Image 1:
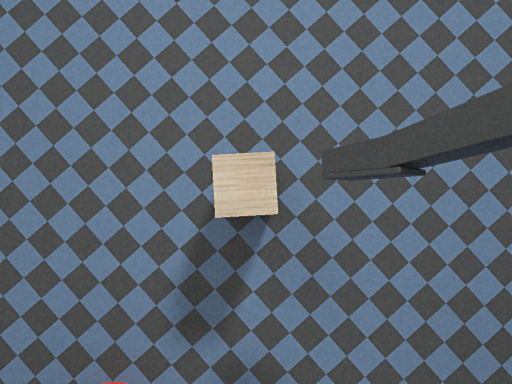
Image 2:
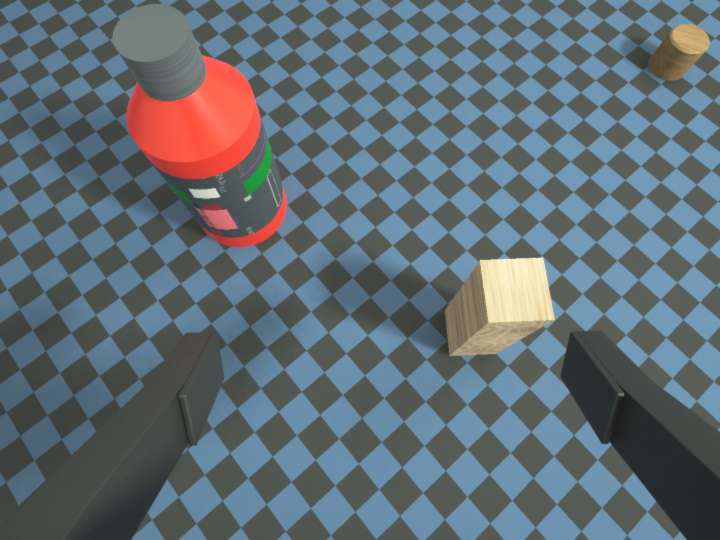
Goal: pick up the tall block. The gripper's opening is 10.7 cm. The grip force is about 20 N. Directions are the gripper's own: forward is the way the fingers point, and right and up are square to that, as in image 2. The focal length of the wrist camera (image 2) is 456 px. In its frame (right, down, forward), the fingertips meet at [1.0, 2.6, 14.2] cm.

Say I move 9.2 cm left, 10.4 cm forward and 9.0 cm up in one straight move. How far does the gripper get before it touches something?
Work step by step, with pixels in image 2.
Path of the gripper's tip: [392, 354] to [169, 40]
Height above the table: 12.6 cm to 11.7 cm
Nothing is in the way.
Answer: All the way

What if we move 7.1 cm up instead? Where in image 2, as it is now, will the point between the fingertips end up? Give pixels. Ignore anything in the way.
[400, 114]

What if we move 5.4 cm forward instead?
[384, 277]

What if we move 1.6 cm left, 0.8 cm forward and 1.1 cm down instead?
[344, 369]

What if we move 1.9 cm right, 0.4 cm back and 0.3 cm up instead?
[456, 353]

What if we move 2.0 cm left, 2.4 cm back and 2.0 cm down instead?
[327, 464]

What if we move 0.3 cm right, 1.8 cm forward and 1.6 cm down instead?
[396, 361]

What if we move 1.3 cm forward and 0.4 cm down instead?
[390, 341]

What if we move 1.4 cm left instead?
[347, 355]
